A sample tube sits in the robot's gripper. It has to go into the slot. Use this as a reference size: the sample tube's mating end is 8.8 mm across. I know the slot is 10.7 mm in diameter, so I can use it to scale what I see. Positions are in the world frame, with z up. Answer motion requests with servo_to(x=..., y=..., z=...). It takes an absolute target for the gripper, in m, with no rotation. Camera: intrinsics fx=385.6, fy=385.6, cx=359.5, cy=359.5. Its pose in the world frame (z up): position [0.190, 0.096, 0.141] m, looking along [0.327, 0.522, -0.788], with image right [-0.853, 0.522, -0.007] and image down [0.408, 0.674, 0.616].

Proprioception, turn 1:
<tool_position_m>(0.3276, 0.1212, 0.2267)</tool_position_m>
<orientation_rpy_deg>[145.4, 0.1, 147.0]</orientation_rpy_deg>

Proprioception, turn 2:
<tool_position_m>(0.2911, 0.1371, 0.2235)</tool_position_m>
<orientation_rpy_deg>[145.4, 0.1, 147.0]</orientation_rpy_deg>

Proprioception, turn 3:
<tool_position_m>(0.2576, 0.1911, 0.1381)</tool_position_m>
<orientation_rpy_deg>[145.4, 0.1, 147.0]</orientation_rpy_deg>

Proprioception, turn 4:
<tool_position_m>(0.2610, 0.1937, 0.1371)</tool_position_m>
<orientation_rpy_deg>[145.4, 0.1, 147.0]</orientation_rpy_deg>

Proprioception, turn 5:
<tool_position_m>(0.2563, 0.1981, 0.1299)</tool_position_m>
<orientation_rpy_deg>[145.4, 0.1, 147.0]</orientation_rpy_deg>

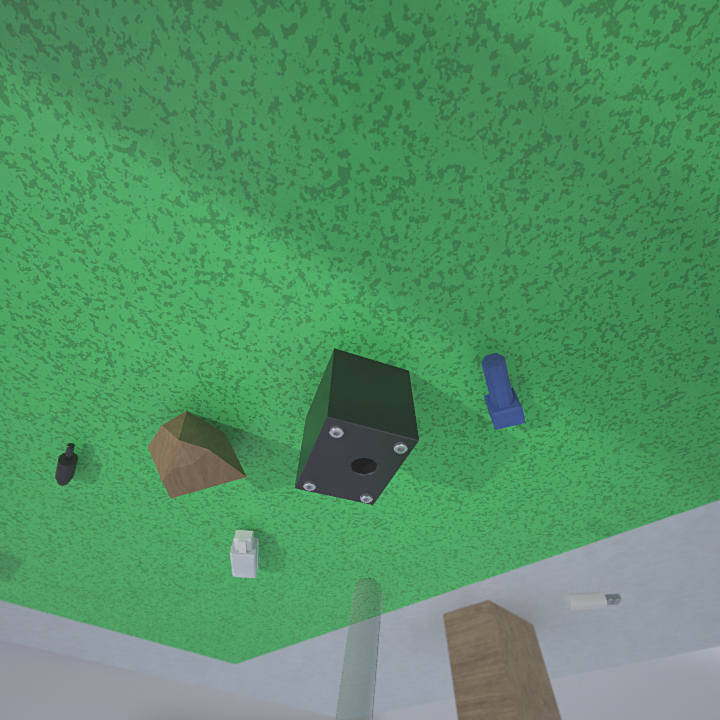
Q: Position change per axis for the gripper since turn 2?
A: (-0.0348, 0.0610, -0.0936)

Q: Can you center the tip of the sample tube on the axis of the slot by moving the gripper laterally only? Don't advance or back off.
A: servo_to(x=0.2593, y=0.1997, z=0.1299)

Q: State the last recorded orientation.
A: [145.4, 0.1, 147.0]
